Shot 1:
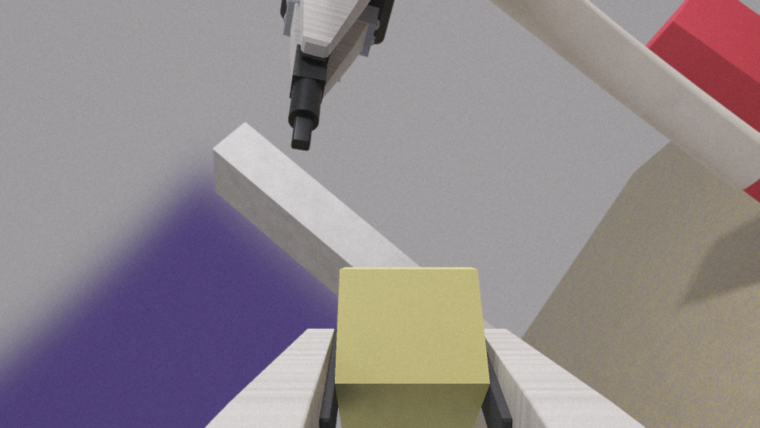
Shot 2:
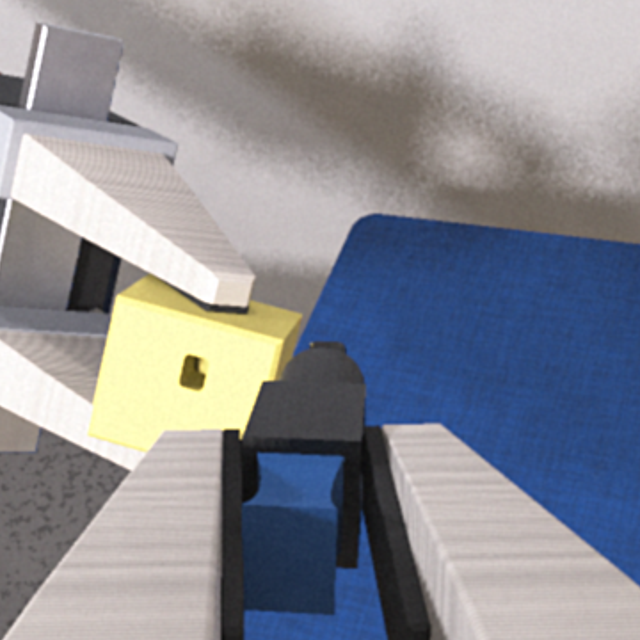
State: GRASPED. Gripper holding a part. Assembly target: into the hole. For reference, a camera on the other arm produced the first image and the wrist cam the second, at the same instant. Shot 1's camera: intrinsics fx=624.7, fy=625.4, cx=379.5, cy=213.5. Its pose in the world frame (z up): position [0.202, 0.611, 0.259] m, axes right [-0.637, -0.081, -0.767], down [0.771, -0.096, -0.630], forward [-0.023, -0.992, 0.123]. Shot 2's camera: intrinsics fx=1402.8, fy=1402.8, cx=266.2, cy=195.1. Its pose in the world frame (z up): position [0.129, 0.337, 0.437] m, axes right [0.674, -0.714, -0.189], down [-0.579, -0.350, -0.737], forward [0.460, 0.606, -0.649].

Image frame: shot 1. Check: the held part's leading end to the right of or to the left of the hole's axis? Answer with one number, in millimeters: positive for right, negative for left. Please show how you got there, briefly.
Leading end at (300, 145), hole at (388, 305)
Gap along the axis ≈ 69.8 mm
Pushed straight in, it lands at (278, 357)
Its miss has a component of 106.2 px left
Scale that way ≈ 4.44 px/mm
Offset = 106.2 / 4.44 = 23.9 mm
Final answer: -23.9
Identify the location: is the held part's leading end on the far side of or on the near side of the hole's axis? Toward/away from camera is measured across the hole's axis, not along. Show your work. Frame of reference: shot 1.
Shot 1: leading end at (300, 145), hole at (388, 305)
Shot 2: leading end at (327, 365), hole at (193, 372)
Let g be the gap along the axis, d the offset away from shot 1's camera, and s the offset to the right in shot 1
s ≈ -23.9 mm
In shot 1 it looks 49.3 mm out along the axis: 0.88 g - 0.47 d - 0.05 s = 49.3
In shot 2 it looks 10.8 mm across the axis (right is positive): 0.83 d + 0.55 s = 10.8
Solving: g = 70.1 mm, d = 28.8 mm
Final answer: far side
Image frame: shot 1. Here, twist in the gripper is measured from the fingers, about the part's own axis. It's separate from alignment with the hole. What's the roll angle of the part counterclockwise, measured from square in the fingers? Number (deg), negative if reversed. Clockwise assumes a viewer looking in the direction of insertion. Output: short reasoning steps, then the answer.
Across its leading end, its midline runs from (291, 143) to (310, 146)
Square in the fingers, that would run from (291, 143) to (309, 146)
So it's rolled about 2° clockwise
Final answer: -2
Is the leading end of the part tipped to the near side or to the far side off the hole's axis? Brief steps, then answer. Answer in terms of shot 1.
Leading end at (300, 145)
30 mm back along its center line: (307, 85)
If it were straight, that would be at (307, 79)
The difference has a component of 5.4 px to the far side
At about 2.24 px/mm, that's 5.4 / 2.24 = 2.4 mm
Its back end leans asin(2.4 / 30) = 5° that way, so its leading end points to the near side
Final answer: near side
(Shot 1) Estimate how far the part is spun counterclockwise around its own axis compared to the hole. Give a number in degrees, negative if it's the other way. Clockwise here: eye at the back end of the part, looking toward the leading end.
+12
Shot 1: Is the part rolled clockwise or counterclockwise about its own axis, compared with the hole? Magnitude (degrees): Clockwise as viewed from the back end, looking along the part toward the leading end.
counterclockwise, 12°
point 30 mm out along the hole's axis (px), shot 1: (387, 192)
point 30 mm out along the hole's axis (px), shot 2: (149, 421)
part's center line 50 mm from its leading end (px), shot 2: (295, 523)
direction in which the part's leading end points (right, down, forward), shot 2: [0.09, -0.14, 0.99]
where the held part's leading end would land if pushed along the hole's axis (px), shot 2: (382, 265)
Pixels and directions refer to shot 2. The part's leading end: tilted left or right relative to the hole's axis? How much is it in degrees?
left, 4°
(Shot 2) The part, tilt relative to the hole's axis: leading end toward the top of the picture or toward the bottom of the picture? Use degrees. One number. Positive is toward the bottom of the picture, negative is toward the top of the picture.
-1
